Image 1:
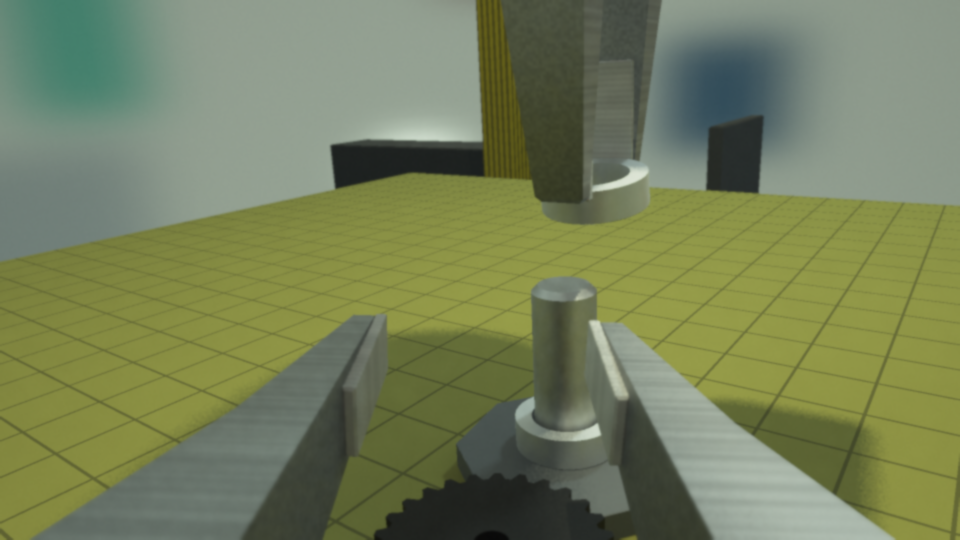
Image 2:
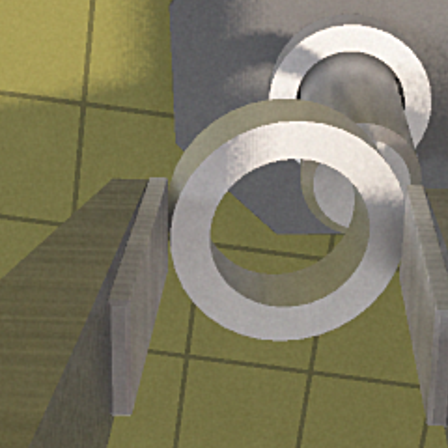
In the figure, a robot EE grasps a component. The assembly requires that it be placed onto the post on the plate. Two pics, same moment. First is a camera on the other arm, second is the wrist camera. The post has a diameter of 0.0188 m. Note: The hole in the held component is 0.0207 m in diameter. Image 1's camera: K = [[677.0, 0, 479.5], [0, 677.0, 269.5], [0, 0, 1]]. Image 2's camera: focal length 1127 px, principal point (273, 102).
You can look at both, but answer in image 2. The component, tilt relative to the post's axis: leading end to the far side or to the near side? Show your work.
If it were straight, the component would be seen about 23° from end-on
It's seen about 25° from end-on
Its rear end leans 25 - 23 = 2° to the far side, so its leading end points to the near side
Answer: near side
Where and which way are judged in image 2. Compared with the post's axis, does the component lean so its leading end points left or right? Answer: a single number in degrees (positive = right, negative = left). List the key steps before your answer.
Leading end at (279, 205)
10 mm back along its center line: (291, 236)
If it were straight, that would be at (278, 235)
The difference has a component of 13.0 px right
At about 7.88 px/mm, that's 13.0 / 7.88 = 1.6 mm
Its rear end leans asin(1.6 / 10) = 9° that way, so its leading end points left
Answer: -9
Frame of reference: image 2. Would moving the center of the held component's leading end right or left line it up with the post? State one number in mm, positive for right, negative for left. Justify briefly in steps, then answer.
Leading end at (279, 205), post at (361, 184)
Gap along the axis ≈ 20.7 mm
Pushed straight on, it lands at (281, 153)
Its miss has a component of 78.2 px left
Scale that way ≈ 6.53 px/mm
Offset = 78.2 / 6.53 = 12.0 mm
Answer: +12.0
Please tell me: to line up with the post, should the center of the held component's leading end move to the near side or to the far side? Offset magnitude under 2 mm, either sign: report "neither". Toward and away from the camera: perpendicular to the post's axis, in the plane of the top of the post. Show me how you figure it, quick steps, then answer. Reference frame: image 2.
Image 2: leading end at (279, 205), post at (361, 184)
Image 1: leading end at (595, 205), post at (563, 284)
Let g be the gap along the axis, d the offset away from image 2's camera, and s the offset to the right in image 2
s ≈ -12.0 mm
In image 2 it looks 1.2 mm out along the axis: 0.37 g + 0.92 d + 0.09 s = 1.2
In image 1 it looks 22.6 mm out along the axis: 0.95 g + 0.1 d - 0.29 s = 22.6
Solving: g = 20.7 mm, d = -5.9 mm
Answer: far side
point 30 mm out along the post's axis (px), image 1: (561, 179)
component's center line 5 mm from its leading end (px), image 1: (594, 188)
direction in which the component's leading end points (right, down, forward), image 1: [0.14, 0.90, 0.41]
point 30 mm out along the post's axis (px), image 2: (374, 270)
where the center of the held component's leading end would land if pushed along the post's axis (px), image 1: (595, 273)
